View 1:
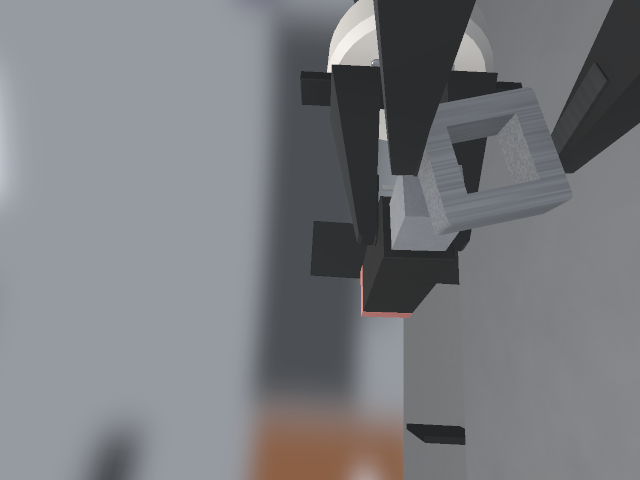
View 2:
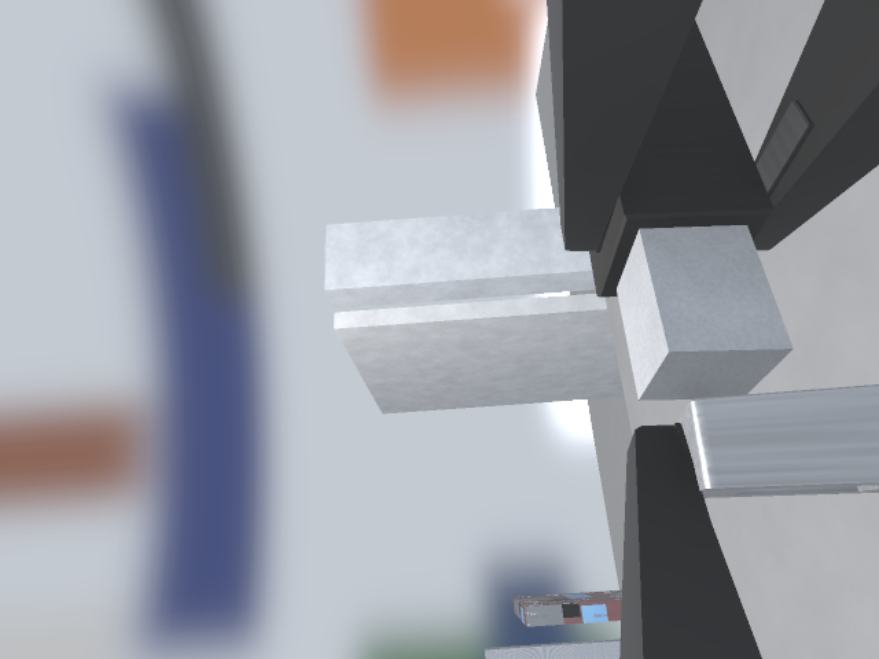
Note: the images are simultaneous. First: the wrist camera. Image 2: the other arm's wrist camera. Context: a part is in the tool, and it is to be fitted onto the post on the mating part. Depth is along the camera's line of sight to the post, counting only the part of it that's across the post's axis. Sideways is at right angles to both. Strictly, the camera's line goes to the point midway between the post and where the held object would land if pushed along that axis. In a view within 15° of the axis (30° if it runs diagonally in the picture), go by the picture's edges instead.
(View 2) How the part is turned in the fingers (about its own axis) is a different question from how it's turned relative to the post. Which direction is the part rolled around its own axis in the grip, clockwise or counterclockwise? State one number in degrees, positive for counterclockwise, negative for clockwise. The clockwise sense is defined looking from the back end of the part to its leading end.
11

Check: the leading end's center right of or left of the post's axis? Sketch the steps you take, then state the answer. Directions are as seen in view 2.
Leading end at x=790, y=411, post at x=708, y=377
Gap along the axis ≈ 7.7 mm
Pushed straight on, it lands at x=776, y=369
Its miss has a component of 66.5 px right
Scale that way ≈ 6.4 px/mm
Offset = 66.5 / 6.4 = 10.4 mm
So: right

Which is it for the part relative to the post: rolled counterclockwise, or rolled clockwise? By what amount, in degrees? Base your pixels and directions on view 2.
14° counterclockwise

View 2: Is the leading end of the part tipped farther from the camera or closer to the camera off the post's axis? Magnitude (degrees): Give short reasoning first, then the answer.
If it were straight, the part would be seen about 71° from end-on
It's seen about 81° from end-on
Its back end leans 81 - 71 = 10° farther from the camera, so its leading end points closer to the camera
So: 10° closer
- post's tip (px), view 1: x=434, y=189
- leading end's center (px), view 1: x=474, y=170
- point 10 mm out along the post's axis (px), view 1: x=442, y=172
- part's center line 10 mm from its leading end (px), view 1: x=488, y=156
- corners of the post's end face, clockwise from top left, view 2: x=668, y=351, x=793, y=348, x=742, y=398, x=638, y=400
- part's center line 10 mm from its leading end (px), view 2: x=805, y=473
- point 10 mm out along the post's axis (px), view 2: x=723, y=430
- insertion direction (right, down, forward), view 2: [0.00, -0.86, 0.52]
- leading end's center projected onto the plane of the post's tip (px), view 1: x=466, y=184
